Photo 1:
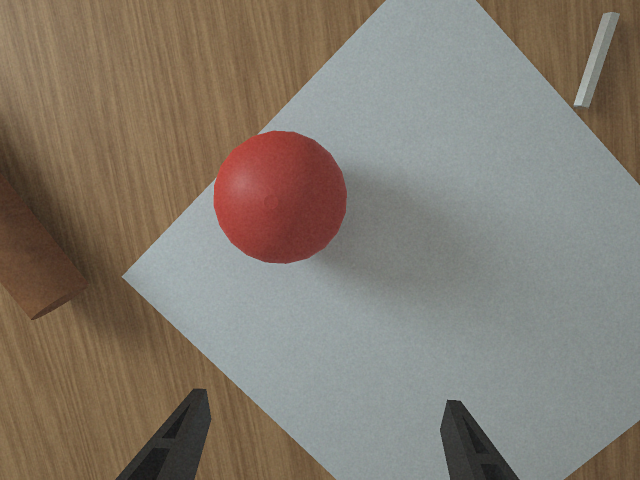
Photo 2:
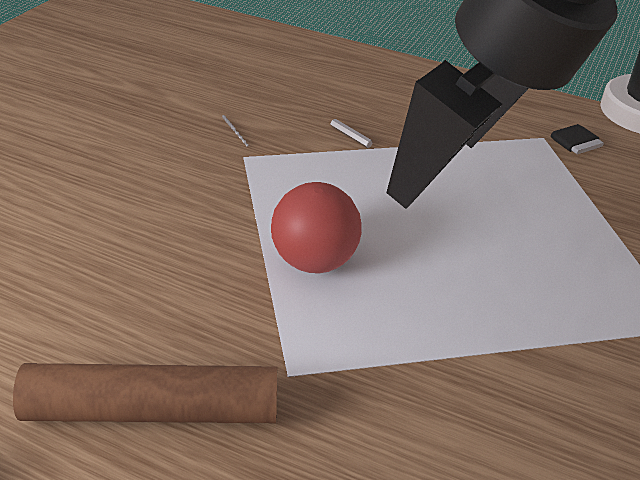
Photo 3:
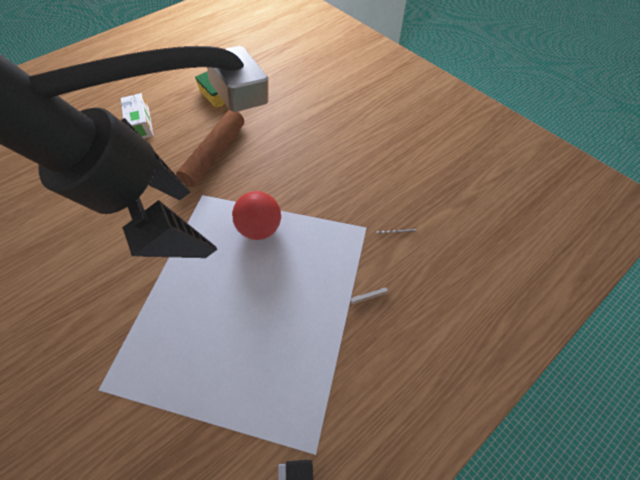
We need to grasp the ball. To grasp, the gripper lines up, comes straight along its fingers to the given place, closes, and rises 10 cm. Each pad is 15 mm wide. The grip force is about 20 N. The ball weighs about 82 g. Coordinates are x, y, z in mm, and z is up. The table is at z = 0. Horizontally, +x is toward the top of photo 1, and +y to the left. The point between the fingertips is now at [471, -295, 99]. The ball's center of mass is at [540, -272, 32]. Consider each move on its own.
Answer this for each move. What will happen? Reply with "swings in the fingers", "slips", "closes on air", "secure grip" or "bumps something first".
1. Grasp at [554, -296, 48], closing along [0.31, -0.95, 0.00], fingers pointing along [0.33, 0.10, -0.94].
bumps something first
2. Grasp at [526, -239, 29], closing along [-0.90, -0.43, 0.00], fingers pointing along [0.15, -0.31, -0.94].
slips
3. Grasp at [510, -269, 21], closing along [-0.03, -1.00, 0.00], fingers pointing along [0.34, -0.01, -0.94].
slips
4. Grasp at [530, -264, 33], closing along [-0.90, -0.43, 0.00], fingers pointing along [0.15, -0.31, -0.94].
secure grip
